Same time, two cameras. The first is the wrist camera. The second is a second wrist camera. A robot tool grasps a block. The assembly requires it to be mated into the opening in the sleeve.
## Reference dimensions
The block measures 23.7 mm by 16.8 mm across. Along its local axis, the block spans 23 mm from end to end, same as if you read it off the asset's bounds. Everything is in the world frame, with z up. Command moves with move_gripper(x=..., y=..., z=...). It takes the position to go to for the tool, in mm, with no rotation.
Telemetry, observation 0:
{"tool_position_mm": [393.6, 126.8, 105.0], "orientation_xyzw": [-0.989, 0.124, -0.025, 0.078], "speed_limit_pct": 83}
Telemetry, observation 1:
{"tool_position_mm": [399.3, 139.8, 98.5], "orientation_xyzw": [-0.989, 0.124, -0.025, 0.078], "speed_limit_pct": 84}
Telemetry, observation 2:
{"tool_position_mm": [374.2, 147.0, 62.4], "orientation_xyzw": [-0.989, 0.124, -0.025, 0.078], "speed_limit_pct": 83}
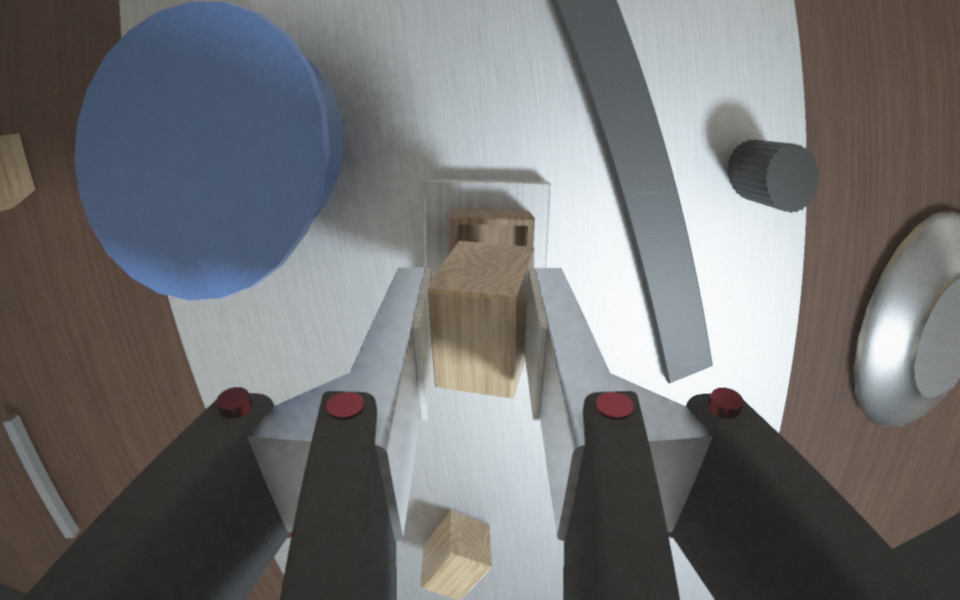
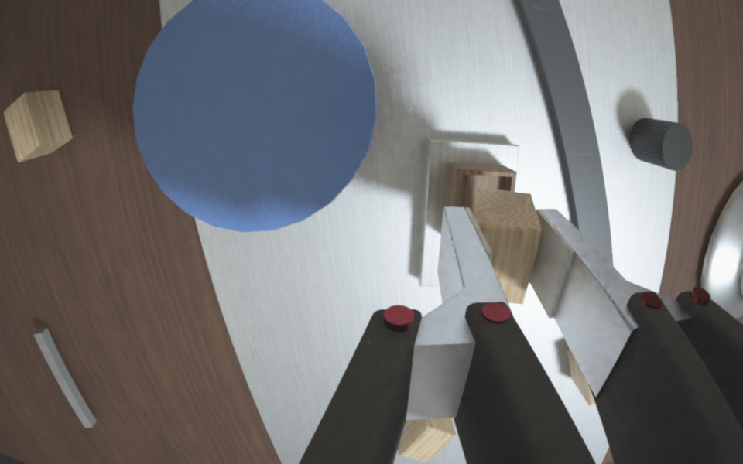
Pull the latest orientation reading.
[-0.989, 0.124, -0.025, 0.078]

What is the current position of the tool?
[374.2, 147.0, 62.4]
